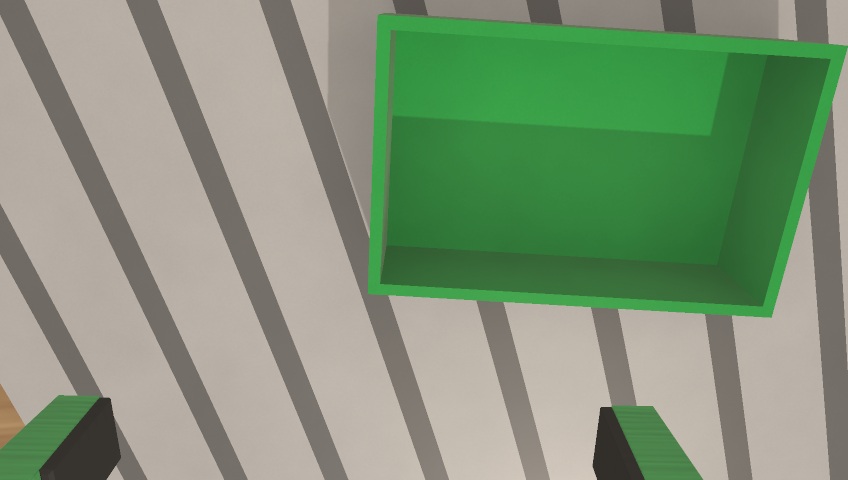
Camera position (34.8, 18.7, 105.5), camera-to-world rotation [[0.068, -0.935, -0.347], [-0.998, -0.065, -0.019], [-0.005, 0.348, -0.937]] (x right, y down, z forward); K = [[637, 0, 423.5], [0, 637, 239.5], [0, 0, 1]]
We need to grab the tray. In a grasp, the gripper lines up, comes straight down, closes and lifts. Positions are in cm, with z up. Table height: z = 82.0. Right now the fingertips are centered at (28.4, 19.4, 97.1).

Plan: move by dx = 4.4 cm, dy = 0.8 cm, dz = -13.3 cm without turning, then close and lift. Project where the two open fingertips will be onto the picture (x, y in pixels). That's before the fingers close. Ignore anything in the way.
(263, 62) and (493, 66)

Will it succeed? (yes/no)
yes
